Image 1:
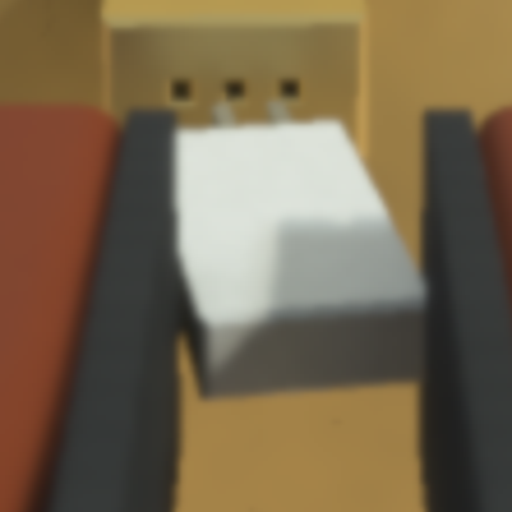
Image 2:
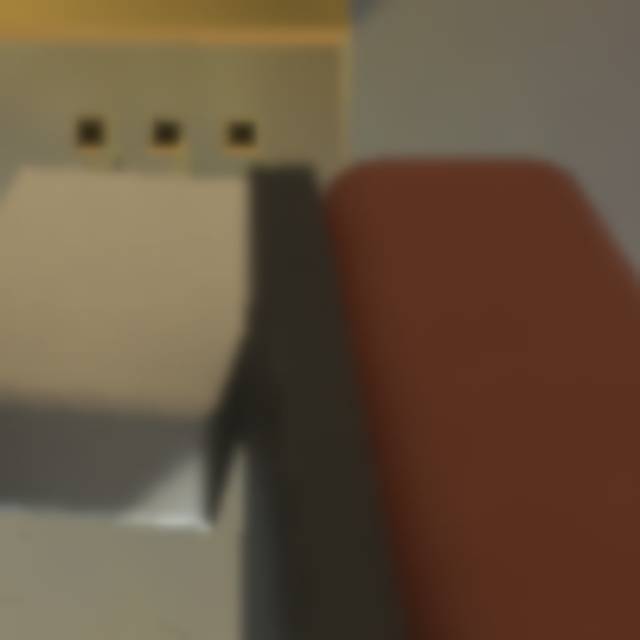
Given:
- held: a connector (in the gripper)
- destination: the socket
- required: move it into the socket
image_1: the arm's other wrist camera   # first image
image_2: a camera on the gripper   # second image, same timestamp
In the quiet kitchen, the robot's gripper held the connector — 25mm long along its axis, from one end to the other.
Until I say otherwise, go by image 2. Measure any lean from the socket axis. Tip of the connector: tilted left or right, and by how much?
Right by 8°
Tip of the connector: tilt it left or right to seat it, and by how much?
Left by 8°
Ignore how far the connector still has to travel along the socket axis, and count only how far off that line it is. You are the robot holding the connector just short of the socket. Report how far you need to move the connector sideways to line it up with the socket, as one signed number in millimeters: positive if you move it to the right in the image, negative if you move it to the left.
-0.7 mm
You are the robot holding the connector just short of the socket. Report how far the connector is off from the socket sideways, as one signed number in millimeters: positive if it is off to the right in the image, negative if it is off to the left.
+0.7 mm
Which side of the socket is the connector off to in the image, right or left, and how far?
Right, 0.7 mm
